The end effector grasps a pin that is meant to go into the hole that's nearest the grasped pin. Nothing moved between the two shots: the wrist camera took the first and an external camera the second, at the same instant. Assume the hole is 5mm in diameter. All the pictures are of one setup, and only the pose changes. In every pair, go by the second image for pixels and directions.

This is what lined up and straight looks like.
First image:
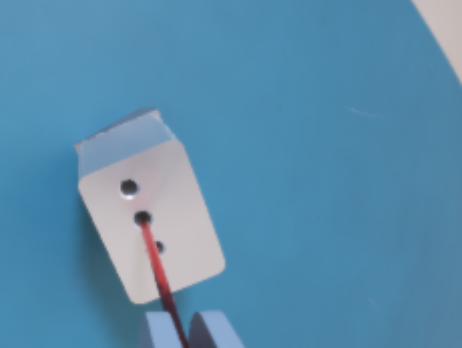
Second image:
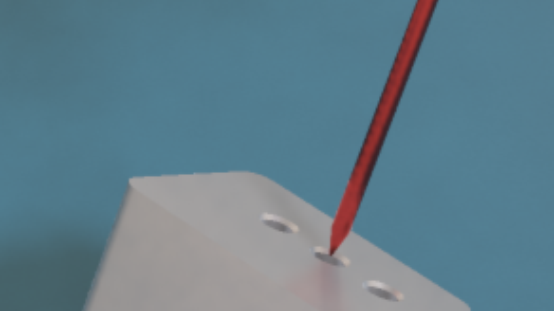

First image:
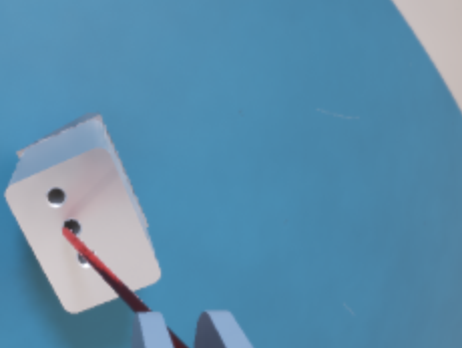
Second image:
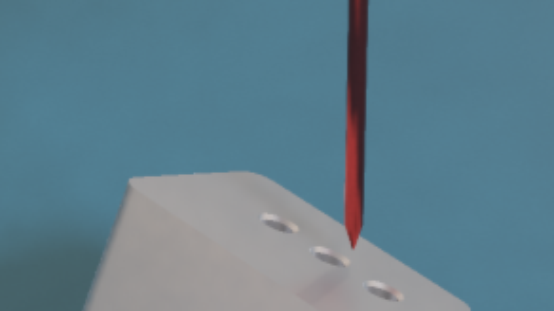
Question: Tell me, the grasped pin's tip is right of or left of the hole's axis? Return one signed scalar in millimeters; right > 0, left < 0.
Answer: 2.7

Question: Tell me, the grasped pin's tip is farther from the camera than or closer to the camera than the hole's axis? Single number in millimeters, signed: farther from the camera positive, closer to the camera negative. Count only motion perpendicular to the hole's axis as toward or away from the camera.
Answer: 0.6

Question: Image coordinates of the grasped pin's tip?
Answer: [353, 248]

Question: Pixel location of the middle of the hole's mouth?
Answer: [330, 256]
